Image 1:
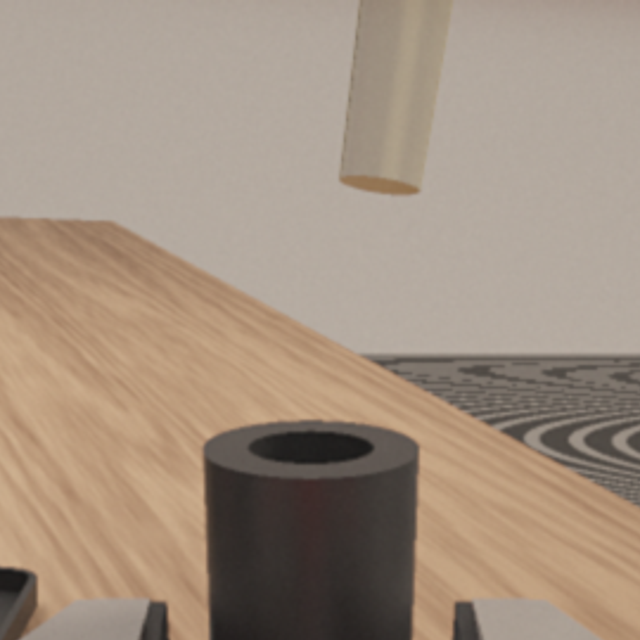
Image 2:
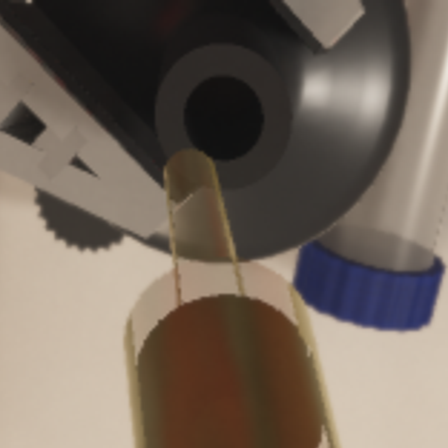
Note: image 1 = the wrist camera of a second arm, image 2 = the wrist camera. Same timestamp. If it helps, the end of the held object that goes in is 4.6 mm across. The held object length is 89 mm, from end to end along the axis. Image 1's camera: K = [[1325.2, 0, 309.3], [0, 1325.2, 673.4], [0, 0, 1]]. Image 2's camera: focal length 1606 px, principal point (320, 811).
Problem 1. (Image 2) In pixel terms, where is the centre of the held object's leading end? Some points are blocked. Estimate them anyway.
(189, 173)
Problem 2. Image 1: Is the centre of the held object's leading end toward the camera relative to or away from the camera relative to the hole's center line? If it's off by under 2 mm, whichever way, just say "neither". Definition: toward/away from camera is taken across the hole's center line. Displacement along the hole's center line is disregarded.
neither
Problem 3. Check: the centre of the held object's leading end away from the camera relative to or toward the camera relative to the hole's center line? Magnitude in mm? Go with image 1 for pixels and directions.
0.5 mm toward
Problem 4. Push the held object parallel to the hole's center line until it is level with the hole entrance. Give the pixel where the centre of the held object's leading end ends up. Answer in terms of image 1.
(374, 450)
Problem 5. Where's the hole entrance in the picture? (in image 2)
(223, 118)
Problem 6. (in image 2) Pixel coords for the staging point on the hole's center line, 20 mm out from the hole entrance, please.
(226, 170)
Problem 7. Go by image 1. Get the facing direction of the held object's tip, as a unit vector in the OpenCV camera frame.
[-0.14, 0.98, 0.17]
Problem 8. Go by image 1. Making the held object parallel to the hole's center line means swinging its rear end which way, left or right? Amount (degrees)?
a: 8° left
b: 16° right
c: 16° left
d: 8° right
a
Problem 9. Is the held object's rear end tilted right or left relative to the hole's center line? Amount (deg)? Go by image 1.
8° right
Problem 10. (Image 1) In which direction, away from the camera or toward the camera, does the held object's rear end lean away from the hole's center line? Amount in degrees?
15° away
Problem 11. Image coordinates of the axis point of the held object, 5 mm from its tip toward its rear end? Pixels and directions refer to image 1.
(396, 67)
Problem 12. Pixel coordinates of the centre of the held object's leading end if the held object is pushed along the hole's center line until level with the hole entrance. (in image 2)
(190, 142)
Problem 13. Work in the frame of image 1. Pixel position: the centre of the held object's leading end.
(379, 185)
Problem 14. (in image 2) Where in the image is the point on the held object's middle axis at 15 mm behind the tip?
(209, 286)
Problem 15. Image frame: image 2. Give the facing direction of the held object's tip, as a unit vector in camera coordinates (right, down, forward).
[-0.14, -0.75, 0.65]
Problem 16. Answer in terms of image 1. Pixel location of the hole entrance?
(311, 446)
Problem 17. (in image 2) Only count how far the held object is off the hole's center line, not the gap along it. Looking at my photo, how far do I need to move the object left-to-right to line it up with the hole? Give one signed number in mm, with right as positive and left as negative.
+2.6 mm
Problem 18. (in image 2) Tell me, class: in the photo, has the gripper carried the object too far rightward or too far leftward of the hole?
It has carried it too far leftward.
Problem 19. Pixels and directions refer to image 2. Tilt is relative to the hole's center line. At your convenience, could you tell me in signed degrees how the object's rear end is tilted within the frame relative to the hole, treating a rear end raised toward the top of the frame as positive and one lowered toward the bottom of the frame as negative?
-16°
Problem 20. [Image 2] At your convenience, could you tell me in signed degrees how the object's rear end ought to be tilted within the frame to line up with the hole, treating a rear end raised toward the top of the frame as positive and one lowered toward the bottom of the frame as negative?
+16°
